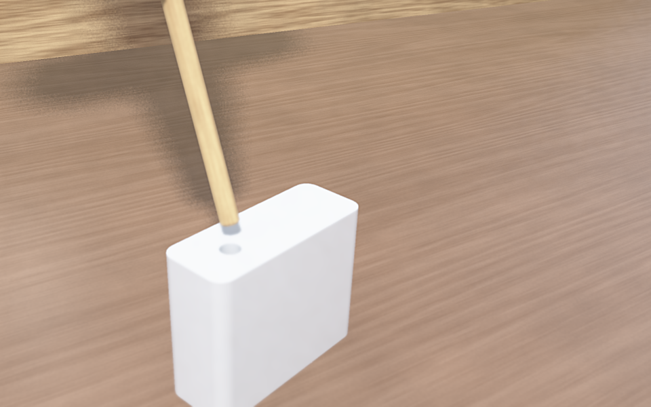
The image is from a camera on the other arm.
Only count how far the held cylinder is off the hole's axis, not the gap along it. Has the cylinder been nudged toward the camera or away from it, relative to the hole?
Away from it
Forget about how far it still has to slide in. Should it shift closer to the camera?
Yes
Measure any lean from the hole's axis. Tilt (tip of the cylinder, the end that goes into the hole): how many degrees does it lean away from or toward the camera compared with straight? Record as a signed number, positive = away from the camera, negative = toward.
-17°
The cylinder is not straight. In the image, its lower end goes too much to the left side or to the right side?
right
